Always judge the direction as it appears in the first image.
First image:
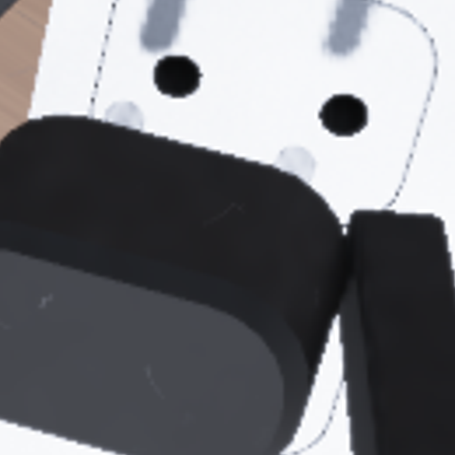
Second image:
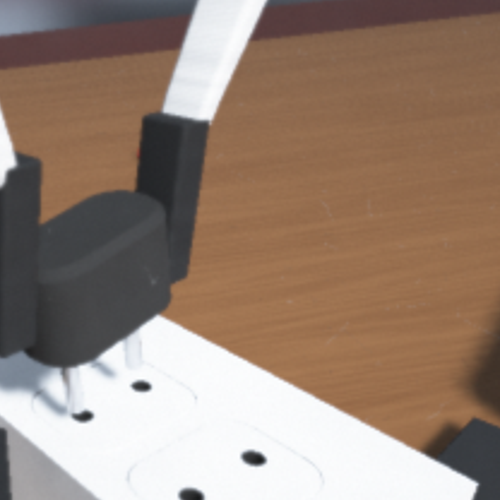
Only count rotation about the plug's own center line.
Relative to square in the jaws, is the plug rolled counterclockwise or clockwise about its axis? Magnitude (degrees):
clockwise, 3.7°
